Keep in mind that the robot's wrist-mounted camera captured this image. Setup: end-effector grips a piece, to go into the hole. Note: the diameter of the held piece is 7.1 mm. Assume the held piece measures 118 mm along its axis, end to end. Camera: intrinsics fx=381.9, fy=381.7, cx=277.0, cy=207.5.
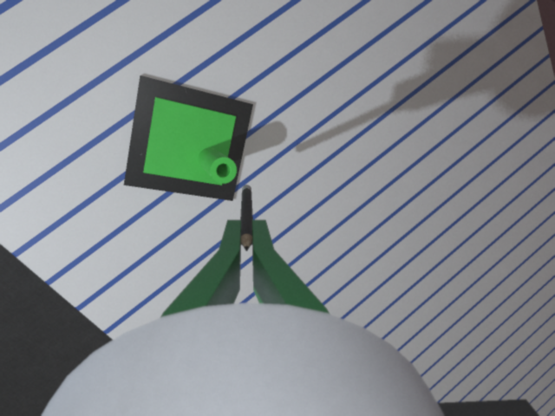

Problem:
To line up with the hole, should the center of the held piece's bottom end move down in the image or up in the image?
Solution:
Up

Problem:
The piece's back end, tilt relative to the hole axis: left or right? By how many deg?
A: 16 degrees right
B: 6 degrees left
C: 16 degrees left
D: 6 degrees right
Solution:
C

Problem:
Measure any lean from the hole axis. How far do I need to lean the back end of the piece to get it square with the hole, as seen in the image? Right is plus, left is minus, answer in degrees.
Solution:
16°

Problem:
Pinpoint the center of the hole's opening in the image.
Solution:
(223, 170)

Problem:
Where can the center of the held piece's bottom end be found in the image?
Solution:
(246, 189)

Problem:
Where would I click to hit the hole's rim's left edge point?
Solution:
(216, 171)

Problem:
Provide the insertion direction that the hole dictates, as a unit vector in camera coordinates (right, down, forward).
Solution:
[-0.35, -0.27, 0.90]

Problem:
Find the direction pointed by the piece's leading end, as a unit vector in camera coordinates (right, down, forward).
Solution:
[-0.08, -0.28, 0.96]

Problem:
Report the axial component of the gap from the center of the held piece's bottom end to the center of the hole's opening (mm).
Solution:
4.2

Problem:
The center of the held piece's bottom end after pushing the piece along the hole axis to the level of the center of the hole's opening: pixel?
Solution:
(245, 187)

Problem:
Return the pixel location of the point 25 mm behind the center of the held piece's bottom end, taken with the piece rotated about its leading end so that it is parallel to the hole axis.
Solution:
(257, 197)
